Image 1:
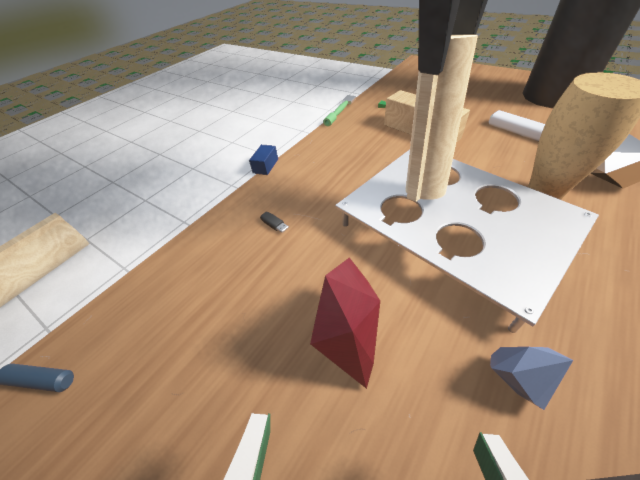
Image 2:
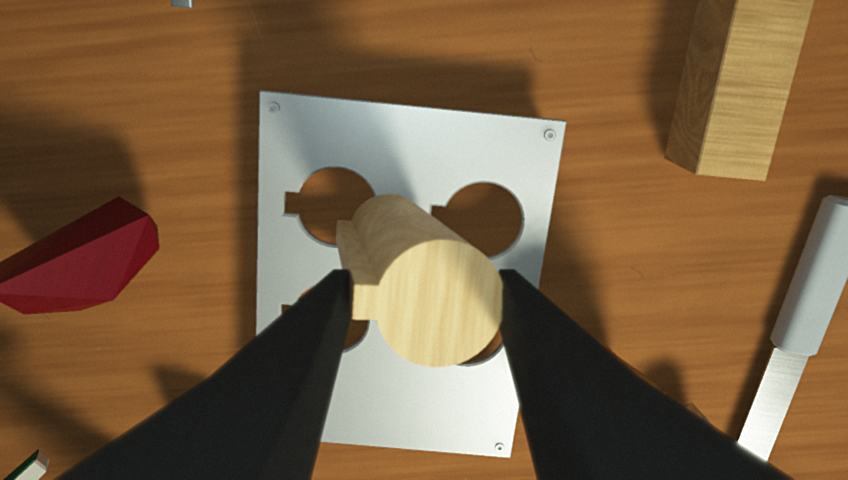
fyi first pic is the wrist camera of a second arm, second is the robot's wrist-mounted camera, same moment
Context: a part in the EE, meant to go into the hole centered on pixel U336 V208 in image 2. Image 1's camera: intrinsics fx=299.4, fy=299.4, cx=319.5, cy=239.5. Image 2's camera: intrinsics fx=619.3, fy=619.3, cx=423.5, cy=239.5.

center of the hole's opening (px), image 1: (401, 208)
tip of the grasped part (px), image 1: (425, 190)
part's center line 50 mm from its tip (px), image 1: (436, 121)
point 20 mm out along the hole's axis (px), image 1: (405, 187)
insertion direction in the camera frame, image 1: [0.07, 0.66, 0.74]
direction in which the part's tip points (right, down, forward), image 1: [0.06, 0.81, 0.58]
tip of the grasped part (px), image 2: (388, 232)
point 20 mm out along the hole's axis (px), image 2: (328, 223)
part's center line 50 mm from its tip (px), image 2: (409, 261)
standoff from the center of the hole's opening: 7.0 mm
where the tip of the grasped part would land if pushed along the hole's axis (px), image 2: (389, 227)
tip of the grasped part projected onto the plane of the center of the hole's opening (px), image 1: (423, 197)

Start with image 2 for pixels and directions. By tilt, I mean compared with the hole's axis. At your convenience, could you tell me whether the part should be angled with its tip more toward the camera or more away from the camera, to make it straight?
Toward

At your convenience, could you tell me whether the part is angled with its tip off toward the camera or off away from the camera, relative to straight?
Away

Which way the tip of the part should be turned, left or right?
It should be turned to the right.

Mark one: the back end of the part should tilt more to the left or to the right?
left

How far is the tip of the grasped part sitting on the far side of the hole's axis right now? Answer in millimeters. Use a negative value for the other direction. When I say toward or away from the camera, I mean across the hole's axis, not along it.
0.3

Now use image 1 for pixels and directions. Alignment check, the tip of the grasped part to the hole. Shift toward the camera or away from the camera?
toward
